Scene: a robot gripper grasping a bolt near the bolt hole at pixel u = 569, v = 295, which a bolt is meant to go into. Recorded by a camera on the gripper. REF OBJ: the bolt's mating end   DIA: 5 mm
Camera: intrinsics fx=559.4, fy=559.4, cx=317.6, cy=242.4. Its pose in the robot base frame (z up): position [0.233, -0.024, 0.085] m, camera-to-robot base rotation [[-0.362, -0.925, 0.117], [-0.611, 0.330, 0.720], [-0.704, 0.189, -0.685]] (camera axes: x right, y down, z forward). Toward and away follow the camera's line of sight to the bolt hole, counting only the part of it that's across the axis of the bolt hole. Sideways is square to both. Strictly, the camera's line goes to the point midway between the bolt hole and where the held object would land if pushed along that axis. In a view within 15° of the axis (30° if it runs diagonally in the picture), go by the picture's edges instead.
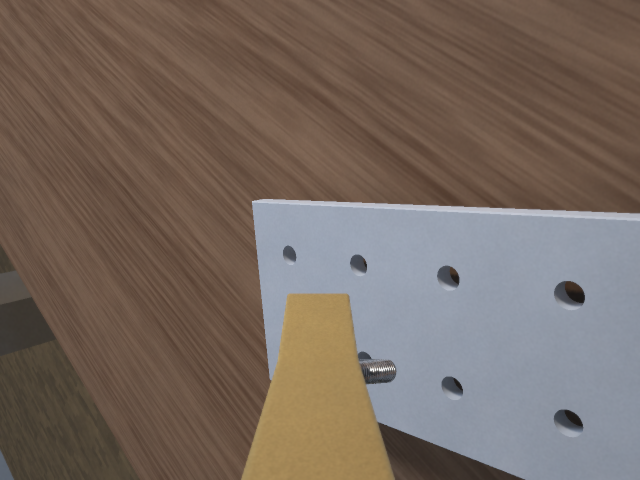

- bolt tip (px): (387, 370)
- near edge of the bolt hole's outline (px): (581, 288)
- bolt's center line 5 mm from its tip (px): (374, 371)
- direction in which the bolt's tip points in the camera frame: [0.63, 0.15, 0.76]
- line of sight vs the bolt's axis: 32°

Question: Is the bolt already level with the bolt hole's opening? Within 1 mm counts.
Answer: no
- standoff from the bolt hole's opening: 28.3 mm
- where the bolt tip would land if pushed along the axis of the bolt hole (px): (458, 331)
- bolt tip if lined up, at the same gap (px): (504, 336)
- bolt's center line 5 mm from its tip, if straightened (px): (372, 379)

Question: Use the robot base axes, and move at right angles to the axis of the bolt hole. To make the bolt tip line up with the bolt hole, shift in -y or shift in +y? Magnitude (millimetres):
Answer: 29.8 mm -y

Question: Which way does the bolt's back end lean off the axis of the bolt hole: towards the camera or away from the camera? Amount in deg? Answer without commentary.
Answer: 16° towards

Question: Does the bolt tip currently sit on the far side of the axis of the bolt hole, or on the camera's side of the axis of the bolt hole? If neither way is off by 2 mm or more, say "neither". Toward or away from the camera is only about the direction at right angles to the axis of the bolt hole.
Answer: far side

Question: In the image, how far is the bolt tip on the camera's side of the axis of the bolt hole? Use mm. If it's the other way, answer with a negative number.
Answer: -29.3

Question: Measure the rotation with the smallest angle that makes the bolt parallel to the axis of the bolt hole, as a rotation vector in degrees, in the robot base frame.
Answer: [-13, -16, 0]

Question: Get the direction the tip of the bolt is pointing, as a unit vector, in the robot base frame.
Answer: [-0.28, 0.22, -0.94]

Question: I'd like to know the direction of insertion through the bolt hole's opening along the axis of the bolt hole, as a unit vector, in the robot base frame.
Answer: [0.00, 0.00, -1.00]
